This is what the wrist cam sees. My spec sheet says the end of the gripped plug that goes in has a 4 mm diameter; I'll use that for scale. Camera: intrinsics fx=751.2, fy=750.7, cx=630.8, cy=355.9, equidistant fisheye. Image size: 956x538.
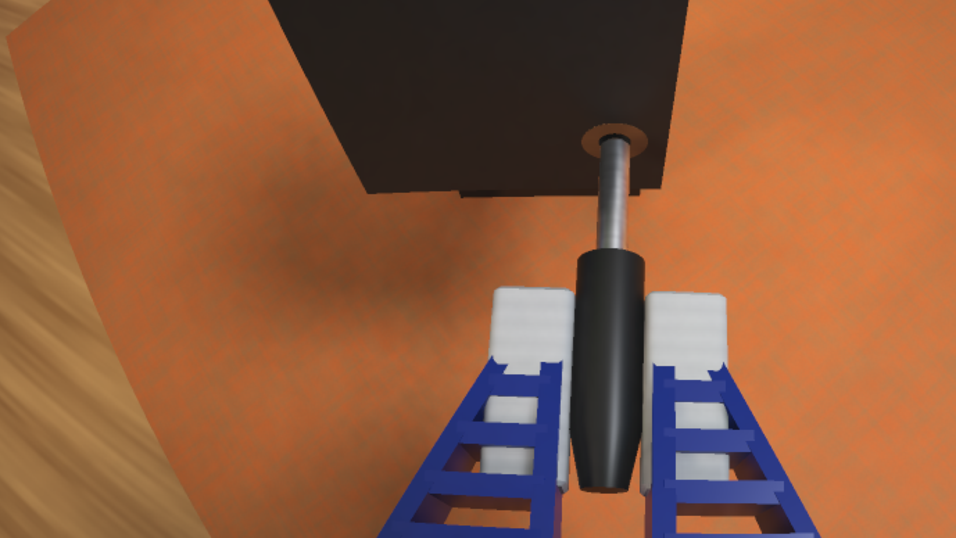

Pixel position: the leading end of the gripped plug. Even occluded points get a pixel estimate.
[615, 143]

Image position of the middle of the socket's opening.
[614, 142]

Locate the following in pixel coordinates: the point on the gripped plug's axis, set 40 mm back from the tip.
[605, 436]

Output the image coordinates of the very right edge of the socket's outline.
[630, 142]

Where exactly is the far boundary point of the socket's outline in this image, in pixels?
[614, 151]

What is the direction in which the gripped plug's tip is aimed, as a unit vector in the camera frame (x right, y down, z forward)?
[0.02, -0.95, 0.31]

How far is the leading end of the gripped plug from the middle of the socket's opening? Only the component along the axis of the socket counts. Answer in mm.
2.2 mm

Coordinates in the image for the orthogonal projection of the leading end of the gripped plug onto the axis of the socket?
[614, 155]

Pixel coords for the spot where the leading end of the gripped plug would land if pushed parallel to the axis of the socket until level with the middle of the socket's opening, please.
[615, 130]

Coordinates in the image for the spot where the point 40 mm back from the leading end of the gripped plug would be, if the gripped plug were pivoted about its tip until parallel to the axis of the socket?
[618, 436]

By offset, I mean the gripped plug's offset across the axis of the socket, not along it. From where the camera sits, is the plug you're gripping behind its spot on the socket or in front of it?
In front

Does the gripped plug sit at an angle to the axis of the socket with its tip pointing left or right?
Right

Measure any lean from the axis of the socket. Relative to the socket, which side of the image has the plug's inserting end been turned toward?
Right

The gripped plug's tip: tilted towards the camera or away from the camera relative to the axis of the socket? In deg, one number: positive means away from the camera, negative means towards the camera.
0

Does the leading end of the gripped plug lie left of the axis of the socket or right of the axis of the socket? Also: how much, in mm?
Right, 0.1 mm

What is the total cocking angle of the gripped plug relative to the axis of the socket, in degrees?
2 deg
